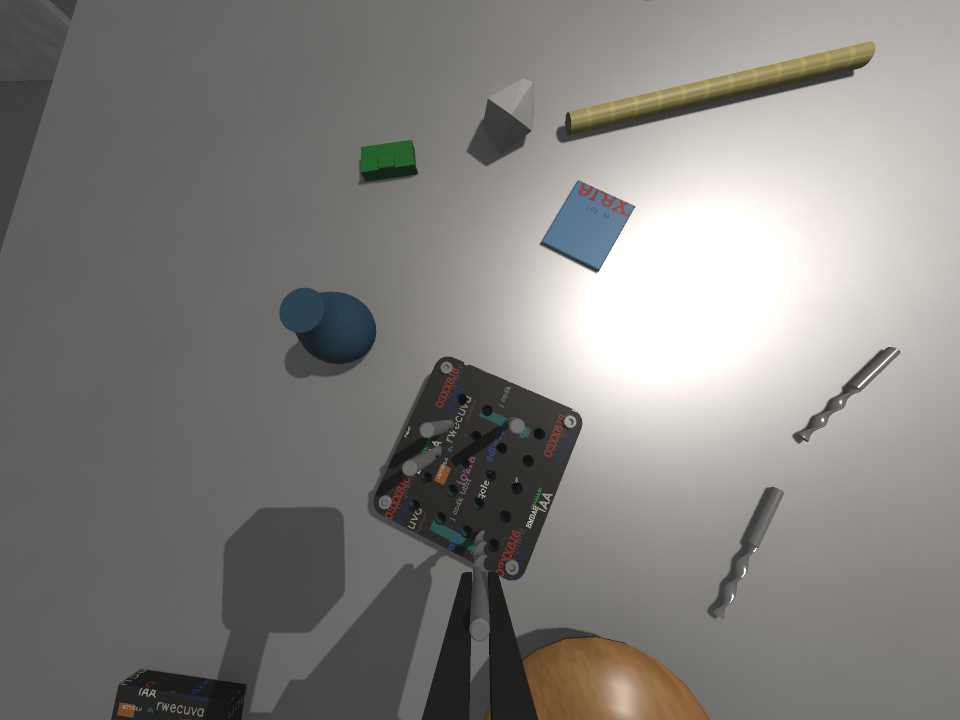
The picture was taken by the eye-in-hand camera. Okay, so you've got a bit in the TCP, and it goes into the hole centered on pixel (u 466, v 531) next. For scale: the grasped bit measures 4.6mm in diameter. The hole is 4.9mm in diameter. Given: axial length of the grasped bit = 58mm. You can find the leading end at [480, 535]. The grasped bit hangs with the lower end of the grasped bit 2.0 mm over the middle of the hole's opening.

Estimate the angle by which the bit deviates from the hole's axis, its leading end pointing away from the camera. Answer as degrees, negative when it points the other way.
+1
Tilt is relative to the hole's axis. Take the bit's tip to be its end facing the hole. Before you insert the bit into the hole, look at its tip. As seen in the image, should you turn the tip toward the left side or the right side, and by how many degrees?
The right side, 4 degrees
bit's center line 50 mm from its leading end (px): [479, 609]
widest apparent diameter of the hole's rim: 13 px
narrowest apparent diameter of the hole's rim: 12 px
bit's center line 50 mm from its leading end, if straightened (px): [466, 610]
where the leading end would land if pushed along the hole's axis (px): [480, 533]
